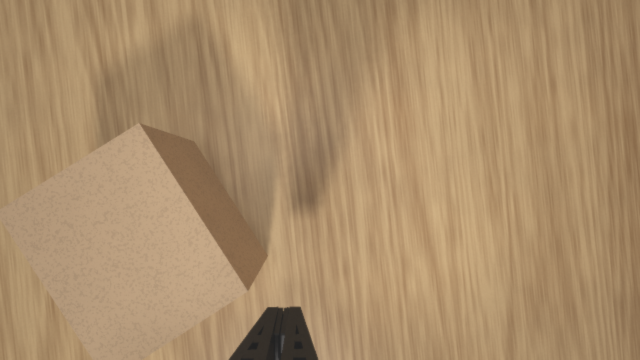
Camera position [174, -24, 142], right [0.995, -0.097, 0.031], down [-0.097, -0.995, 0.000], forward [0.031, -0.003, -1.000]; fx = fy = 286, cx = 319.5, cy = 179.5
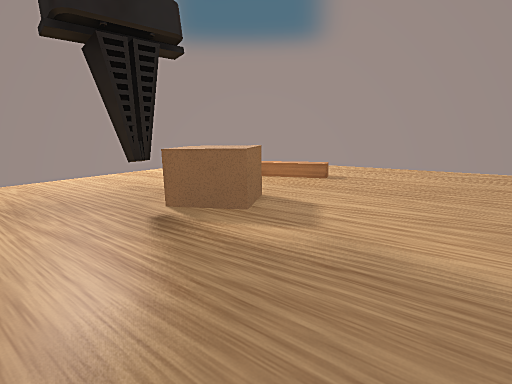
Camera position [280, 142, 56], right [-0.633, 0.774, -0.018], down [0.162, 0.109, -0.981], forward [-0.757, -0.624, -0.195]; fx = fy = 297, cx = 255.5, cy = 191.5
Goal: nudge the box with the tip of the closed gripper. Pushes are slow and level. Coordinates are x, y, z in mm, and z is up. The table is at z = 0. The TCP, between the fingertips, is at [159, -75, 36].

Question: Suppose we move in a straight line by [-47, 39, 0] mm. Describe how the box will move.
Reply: It slides, and turns counterclockwise by about 15° (seen from above).

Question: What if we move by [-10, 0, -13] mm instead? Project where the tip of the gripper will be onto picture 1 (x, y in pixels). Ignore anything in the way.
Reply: [263, 309]

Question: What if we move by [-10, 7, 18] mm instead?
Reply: [244, 332]

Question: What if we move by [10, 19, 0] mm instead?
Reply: [306, 267]

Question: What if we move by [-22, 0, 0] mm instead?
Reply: [223, 329]

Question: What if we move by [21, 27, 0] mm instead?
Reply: [333, 242]

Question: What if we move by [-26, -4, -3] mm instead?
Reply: [218, 337]
